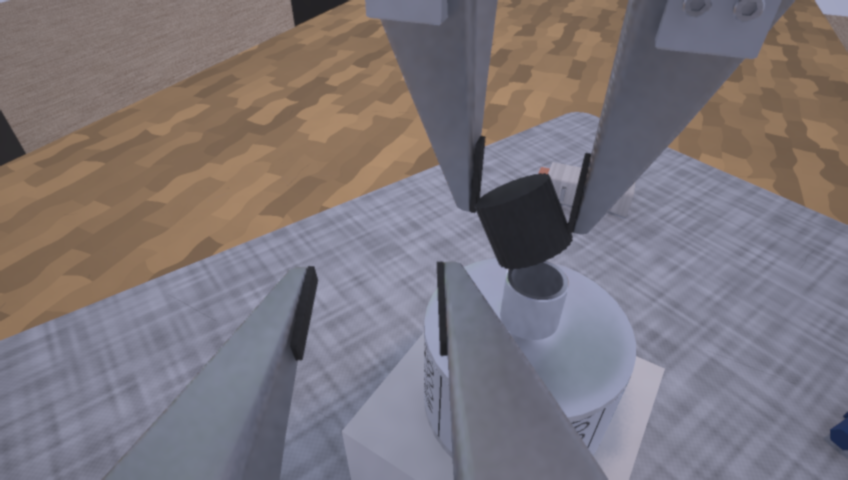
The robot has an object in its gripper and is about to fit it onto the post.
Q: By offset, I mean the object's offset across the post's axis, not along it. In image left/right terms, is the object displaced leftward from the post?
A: Yes
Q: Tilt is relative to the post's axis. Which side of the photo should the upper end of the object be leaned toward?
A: The right.
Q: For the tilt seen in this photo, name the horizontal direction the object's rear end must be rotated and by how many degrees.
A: Right, 30°
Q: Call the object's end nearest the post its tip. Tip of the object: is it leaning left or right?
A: Right.
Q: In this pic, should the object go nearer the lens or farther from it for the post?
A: Nearer
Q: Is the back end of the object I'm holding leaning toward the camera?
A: No.
